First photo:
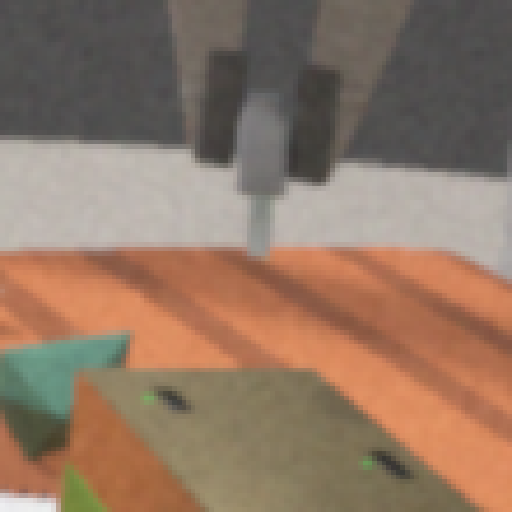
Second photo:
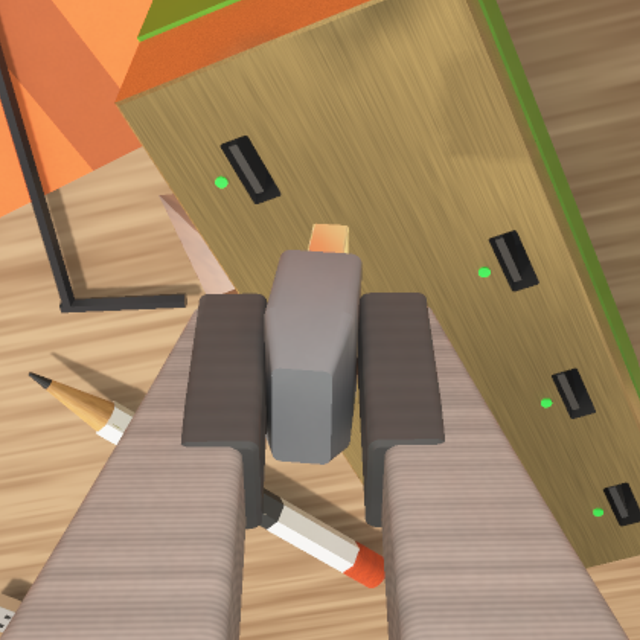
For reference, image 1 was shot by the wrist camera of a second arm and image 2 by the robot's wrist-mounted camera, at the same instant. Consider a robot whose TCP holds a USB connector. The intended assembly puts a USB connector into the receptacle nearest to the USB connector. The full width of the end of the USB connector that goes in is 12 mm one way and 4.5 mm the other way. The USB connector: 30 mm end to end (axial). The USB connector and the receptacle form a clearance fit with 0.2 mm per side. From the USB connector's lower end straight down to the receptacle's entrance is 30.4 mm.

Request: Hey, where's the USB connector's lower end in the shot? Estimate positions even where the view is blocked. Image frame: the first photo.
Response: [258, 252]
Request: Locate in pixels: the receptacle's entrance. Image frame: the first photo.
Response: [172, 399]
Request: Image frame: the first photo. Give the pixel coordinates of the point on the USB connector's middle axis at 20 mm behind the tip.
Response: [262, 149]
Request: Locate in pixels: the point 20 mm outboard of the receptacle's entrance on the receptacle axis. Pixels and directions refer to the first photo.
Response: [182, 302]
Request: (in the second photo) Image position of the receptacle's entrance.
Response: [251, 170]
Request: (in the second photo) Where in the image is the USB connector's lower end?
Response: [330, 264]
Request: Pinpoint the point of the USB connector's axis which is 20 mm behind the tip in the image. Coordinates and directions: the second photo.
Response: [312, 357]
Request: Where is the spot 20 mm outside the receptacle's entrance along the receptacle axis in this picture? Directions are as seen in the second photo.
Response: [237, 249]
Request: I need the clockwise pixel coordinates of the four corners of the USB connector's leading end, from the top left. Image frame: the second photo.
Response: [313, 222], [348, 224], [346, 304], [312, 301]
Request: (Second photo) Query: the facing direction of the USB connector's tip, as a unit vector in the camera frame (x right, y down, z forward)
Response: [0.08, -0.46, 0.89]
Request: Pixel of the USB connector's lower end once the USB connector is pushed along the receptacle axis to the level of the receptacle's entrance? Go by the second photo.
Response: [337, 139]
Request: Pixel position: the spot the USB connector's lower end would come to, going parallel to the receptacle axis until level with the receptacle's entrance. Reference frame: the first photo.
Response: [240, 399]
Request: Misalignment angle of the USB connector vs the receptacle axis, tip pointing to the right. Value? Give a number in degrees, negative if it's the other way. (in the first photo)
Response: 4
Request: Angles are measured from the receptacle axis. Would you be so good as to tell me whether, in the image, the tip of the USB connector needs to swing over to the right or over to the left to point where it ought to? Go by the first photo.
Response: It needs to swing 4° over to the left.
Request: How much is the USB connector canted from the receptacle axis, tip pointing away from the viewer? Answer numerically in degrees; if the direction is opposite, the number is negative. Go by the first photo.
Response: -7
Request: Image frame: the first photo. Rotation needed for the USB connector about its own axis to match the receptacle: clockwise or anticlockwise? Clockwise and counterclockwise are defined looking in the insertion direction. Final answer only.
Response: anticlockwise
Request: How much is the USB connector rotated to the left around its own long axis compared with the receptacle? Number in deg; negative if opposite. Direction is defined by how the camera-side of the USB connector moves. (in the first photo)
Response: 25
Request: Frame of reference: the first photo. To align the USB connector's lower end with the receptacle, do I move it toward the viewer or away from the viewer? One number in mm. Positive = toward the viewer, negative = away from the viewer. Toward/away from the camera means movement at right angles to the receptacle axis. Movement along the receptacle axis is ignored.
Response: 6.1
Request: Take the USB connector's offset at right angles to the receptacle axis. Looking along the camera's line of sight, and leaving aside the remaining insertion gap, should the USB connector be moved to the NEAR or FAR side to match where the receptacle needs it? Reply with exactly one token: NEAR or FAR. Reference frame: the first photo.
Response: NEAR
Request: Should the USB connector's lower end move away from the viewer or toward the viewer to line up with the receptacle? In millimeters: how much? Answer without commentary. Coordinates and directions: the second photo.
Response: 7.6 mm away
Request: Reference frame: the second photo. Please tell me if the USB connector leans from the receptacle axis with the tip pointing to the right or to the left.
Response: right
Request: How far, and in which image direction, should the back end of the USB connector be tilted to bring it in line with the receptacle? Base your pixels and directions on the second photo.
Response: 4° to the right
